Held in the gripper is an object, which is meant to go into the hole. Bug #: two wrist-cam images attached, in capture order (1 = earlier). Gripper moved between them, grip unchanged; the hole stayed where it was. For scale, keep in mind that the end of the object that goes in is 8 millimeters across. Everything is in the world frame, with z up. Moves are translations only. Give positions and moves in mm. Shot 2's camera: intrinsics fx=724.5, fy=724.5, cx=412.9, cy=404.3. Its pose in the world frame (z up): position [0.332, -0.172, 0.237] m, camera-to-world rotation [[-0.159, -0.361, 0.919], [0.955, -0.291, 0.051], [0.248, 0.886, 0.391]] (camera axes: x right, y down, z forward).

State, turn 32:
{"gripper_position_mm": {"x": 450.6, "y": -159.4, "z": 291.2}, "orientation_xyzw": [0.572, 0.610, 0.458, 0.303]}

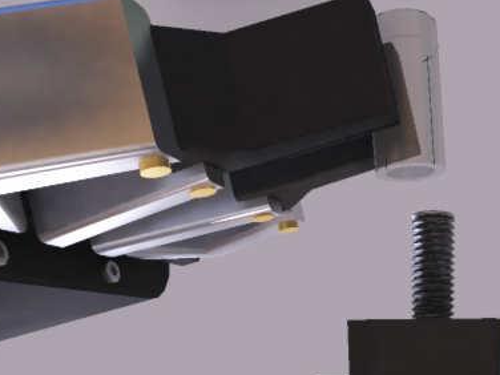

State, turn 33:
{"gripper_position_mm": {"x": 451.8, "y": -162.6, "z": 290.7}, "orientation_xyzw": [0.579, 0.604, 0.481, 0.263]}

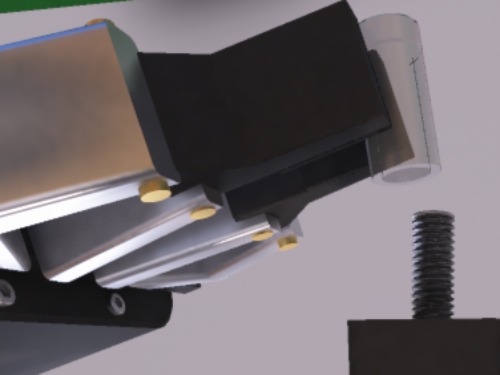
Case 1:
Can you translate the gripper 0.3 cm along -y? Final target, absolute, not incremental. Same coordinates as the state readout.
{"x": 451.8, "y": -165.6, "z": 290.7}
